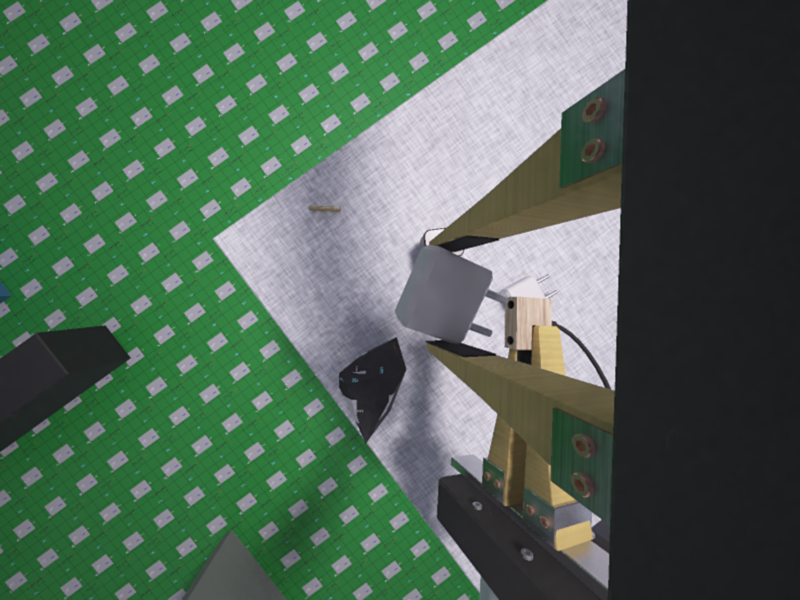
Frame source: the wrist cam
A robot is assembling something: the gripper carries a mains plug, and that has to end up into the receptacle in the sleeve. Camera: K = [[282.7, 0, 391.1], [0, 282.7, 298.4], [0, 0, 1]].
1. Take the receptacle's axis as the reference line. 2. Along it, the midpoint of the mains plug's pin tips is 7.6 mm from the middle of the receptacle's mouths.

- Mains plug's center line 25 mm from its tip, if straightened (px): [458, 315]
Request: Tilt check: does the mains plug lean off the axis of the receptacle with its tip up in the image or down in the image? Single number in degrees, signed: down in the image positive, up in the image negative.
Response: 16
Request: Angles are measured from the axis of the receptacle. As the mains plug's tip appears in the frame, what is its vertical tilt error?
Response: Tip tilted down
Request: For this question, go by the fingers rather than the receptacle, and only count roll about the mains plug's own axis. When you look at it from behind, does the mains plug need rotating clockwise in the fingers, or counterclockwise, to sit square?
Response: counterclockwise
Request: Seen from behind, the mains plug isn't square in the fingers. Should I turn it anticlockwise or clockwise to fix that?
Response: anticlockwise
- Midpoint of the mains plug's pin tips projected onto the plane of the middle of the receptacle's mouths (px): [509, 317]
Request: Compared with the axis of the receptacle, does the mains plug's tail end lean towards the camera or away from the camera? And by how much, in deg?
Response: 3 degrees away
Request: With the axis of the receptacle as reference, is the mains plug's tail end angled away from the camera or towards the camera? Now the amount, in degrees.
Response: 3 degrees away
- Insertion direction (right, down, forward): [0.93, 0.06, 0.37]
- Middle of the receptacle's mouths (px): [510, 322]
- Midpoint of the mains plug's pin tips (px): [498, 317]
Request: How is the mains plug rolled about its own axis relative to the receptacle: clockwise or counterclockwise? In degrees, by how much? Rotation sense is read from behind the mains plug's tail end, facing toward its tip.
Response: 18 degrees clockwise
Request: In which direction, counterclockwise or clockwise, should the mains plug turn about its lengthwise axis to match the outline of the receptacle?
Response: Counterclockwise
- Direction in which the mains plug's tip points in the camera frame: [0.89, 0.33, 0.30]
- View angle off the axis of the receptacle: 45 degrees
